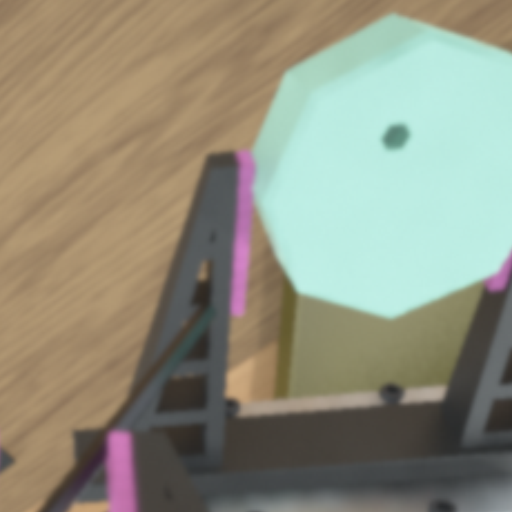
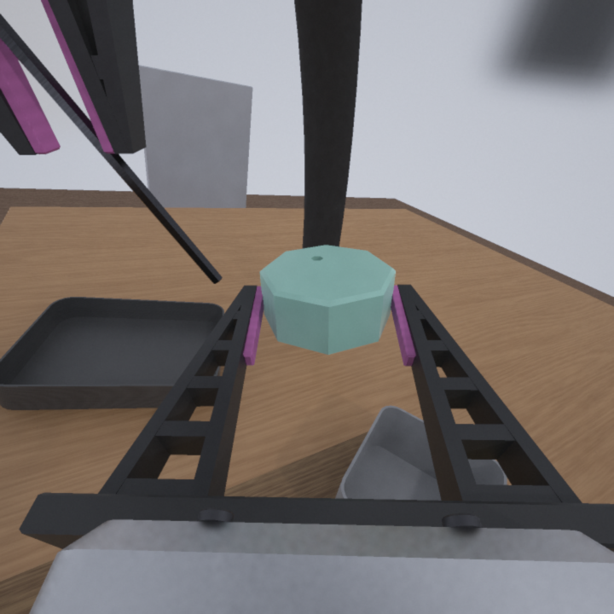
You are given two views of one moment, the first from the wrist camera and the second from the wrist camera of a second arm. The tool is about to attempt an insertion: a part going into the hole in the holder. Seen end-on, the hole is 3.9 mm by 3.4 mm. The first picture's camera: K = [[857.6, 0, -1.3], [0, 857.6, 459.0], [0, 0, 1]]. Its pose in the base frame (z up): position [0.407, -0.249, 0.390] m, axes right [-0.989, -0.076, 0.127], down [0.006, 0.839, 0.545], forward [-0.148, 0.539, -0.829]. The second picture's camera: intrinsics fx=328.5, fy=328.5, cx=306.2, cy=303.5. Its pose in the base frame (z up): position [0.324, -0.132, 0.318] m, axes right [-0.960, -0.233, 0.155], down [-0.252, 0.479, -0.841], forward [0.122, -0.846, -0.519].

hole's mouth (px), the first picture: (395, 137)
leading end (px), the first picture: (207, 311)
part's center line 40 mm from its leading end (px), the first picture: (85, 469)
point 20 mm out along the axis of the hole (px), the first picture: (453, 180)
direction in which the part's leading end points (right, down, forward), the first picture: [0.52, -0.58, 0.63]
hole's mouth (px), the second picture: (317, 258)
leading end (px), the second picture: (218, 280)
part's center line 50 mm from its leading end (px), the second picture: (42, 76)
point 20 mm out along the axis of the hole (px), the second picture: (316, 192)
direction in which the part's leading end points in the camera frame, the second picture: [0.51, 0.71, 0.49]
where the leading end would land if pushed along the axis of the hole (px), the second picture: (220, 291)
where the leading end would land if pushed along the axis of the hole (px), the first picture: (204, 302)
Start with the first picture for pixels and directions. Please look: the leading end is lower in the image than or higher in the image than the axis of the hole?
lower
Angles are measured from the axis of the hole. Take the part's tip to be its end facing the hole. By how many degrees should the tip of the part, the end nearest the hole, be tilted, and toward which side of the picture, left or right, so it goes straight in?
28.3° to the left
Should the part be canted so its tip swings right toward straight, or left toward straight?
Left
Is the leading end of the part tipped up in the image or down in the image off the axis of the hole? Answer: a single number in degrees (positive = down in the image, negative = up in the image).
-7.3
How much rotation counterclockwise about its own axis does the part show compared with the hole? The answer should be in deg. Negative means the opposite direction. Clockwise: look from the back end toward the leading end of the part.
5.0
